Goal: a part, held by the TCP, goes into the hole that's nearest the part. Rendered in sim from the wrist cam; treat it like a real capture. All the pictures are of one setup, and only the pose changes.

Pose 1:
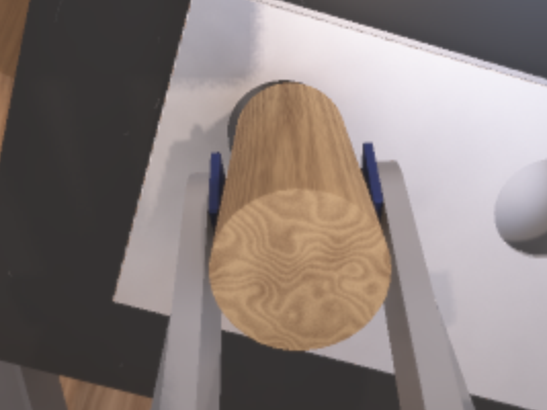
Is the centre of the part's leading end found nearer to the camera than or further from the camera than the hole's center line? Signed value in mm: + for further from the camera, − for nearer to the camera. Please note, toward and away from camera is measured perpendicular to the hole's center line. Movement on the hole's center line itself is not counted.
-0.7
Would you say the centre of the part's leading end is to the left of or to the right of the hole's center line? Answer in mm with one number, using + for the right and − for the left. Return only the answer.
1.9
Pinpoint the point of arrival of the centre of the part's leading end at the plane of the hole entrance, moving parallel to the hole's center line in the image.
[290, 131]
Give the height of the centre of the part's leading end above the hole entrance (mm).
2.9 mm

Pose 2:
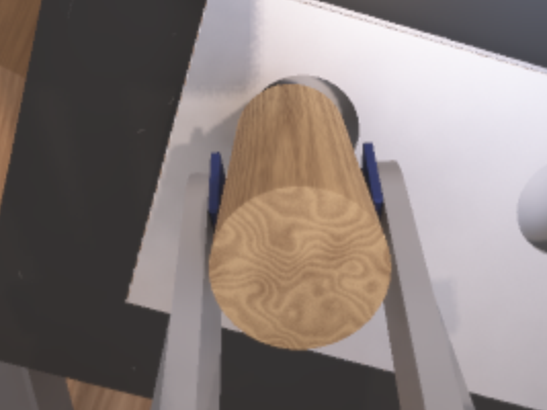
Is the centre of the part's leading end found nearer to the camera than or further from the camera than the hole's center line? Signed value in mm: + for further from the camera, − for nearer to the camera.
1.2
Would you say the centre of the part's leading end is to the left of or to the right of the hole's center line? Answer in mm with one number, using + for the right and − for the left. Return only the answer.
-3.1
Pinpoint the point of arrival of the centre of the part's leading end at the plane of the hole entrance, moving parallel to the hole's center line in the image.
[290, 136]
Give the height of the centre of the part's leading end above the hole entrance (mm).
0.2 mm

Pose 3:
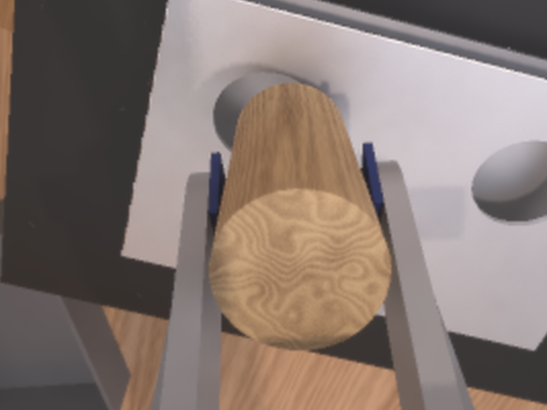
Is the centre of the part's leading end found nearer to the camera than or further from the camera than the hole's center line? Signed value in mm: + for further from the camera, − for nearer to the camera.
-1.6
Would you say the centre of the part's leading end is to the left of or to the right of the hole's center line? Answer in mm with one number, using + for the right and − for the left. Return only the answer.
6.8
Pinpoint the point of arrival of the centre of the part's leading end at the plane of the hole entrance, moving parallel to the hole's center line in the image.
[291, 118]
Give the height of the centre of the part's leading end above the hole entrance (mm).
9.0 mm

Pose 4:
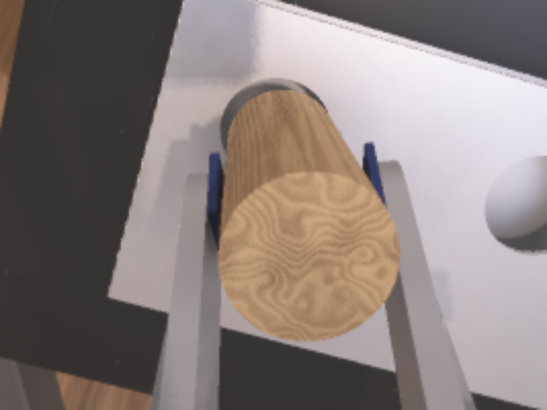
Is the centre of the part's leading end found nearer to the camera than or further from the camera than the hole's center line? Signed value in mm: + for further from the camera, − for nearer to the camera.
1.4
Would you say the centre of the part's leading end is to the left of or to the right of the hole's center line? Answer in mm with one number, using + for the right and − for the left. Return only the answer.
1.7
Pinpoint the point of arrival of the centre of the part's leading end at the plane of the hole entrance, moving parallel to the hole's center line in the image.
[281, 136]
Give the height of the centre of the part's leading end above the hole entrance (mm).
4.8 mm

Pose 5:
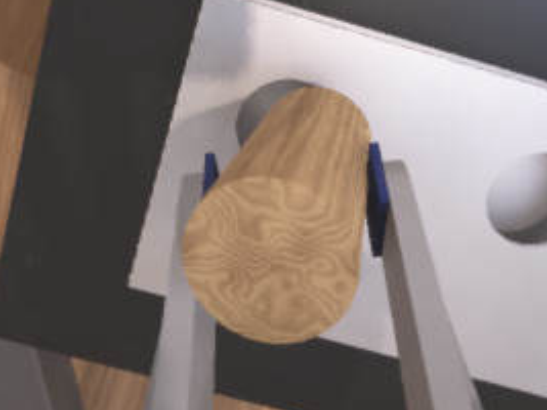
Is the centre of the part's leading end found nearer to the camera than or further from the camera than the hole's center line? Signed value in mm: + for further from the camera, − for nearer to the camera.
-1.5
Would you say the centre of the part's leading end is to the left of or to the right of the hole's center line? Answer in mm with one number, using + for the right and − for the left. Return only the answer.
7.5
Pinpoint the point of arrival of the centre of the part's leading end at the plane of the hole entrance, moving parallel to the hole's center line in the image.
[313, 122]
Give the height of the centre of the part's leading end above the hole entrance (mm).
14.1 mm

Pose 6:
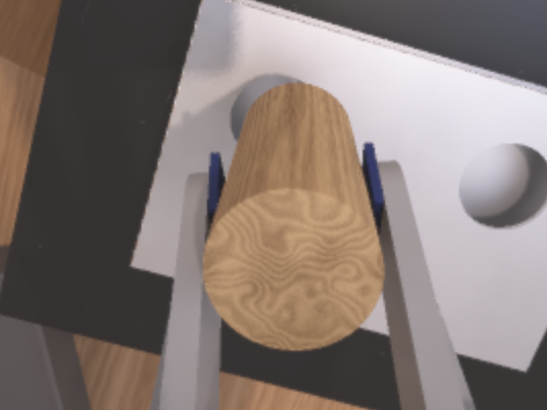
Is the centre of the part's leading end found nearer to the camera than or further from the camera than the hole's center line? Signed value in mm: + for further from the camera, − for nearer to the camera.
-6.0
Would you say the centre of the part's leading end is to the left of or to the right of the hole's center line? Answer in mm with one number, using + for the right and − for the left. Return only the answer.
5.3
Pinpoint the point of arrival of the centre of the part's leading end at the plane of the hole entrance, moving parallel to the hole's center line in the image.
[293, 103]
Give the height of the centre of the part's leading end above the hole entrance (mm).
29.2 mm

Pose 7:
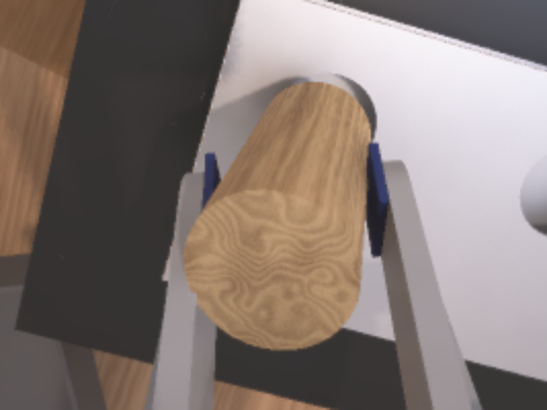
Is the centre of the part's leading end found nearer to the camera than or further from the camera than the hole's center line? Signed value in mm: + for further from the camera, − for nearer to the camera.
-3.2
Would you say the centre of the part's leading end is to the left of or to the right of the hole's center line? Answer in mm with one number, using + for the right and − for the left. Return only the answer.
-3.2
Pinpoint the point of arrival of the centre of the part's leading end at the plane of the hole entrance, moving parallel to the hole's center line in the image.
[311, 116]
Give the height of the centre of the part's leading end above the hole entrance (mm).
15.6 mm

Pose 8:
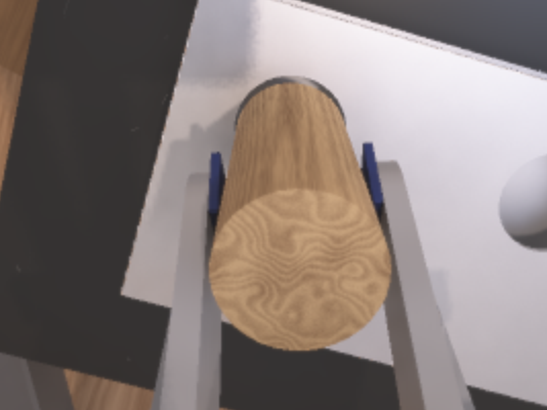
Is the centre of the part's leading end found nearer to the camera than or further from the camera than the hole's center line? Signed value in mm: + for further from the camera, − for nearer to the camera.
0.0
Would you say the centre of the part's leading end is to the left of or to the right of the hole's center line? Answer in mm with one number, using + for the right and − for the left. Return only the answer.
0.0
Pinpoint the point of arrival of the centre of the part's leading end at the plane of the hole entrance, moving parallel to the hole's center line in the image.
[290, 129]
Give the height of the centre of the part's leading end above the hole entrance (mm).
4.8 mm
